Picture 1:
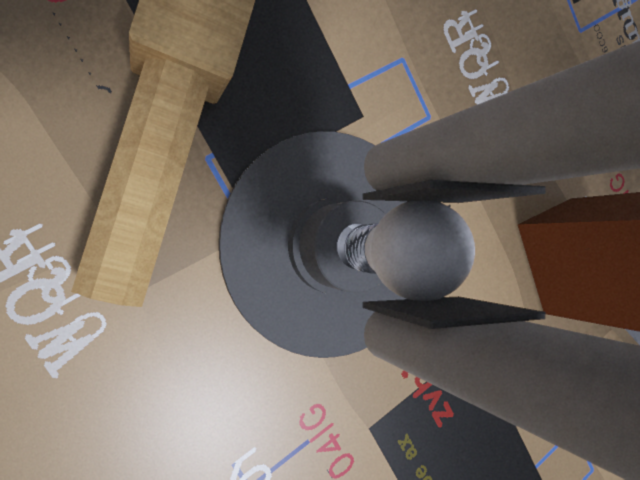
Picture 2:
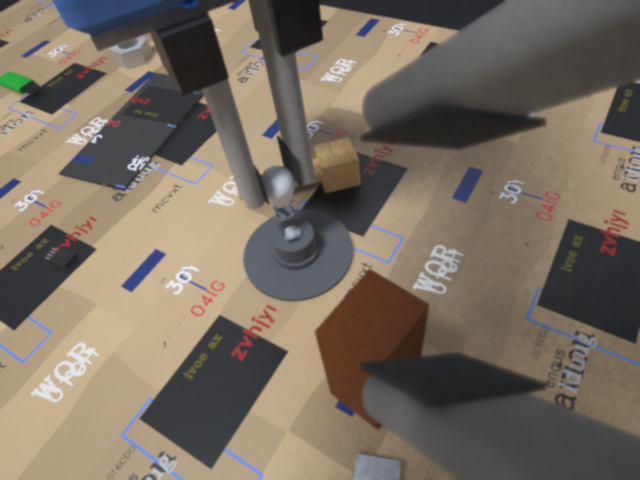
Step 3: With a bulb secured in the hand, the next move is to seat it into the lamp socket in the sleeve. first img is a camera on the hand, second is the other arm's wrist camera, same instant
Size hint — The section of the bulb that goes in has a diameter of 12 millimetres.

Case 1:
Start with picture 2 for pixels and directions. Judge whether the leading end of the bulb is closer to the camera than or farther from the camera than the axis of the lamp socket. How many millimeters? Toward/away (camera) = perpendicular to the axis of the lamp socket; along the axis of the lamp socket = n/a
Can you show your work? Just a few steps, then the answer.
Picture 2: leading end at (284, 212), lamp socket at (292, 234)
Picture 1: leading end at (365, 248), lamp socket at (358, 246)
Let g be the gap along the axis, d the offset away from picture 2's camera, and s the offset to the right in picture 2
s ≈ -1.5 mm
In picture 2 it looks 13.3 mm out along the axis: 0.63 g + 0.77 d = 13.3
In picture 1 it looks 1.7 mm out along the axis: 0.44 g - 0.87 d + 0.21 s = 1.7
Solving: g = 14.8 mm, d = 5.2 mm
Final answer: 5.2 mm farther

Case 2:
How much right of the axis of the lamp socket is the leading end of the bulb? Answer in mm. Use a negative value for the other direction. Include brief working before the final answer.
Leading end at (284, 212), lamp socket at (292, 234)
Gap along the axis ≈ 14.8 mm
Pushed straight in, it lands at (288, 228)
Its miss has a component of 2.5 px left
Scale that way ≈ 1.63 px/mm
Offset = 2.5 / 1.63 = 1.5 mm
Final answer: -1.5
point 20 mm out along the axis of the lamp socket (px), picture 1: (395, 247)
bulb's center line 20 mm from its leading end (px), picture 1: (408, 249)
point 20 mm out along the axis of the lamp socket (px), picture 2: (287, 212)
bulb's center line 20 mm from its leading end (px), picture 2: (278, 189)
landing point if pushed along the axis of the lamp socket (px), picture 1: (340, 247)
